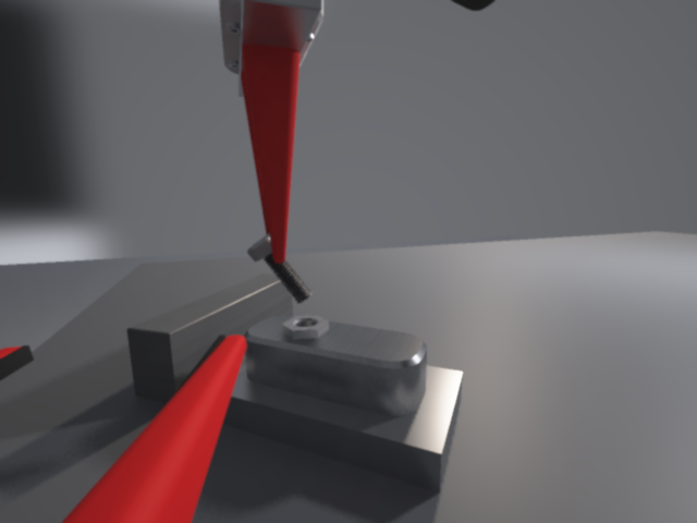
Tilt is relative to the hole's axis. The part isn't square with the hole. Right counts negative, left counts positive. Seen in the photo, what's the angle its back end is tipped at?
34.5°
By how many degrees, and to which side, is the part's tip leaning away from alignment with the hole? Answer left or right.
34.5 degrees, right
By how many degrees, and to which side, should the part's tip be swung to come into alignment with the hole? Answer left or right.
34.5 degrees, left
